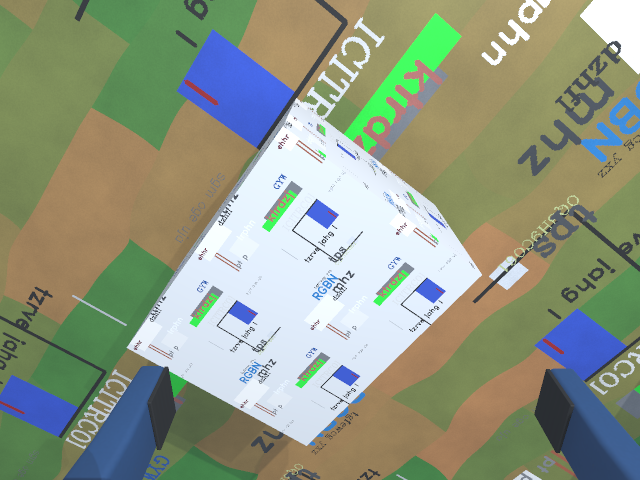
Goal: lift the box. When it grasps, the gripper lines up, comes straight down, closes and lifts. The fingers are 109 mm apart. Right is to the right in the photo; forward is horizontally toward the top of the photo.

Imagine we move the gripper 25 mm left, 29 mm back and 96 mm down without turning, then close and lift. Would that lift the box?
No.
